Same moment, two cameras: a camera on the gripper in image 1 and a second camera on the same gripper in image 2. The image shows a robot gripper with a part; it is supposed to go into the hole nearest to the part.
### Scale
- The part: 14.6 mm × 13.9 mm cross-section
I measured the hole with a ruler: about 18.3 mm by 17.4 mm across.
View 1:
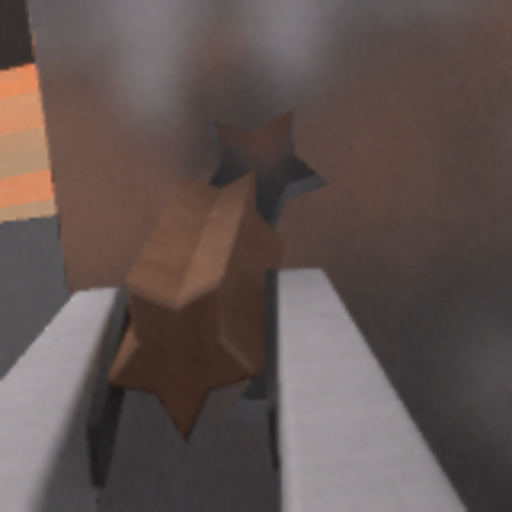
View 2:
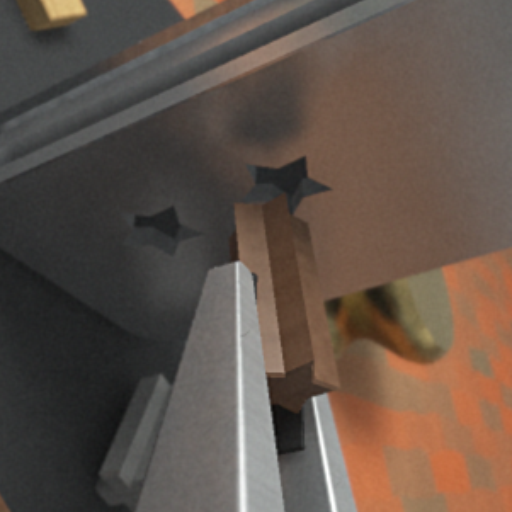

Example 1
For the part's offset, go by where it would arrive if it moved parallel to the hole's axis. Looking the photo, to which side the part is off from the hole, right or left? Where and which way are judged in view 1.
Left
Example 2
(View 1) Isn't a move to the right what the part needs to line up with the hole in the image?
Yes
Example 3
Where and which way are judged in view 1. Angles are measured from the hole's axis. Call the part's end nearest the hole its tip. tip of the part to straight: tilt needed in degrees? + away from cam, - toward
-7.8°
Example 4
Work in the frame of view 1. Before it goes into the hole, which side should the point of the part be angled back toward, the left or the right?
It should be angled back toward the left.
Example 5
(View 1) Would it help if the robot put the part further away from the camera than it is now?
No
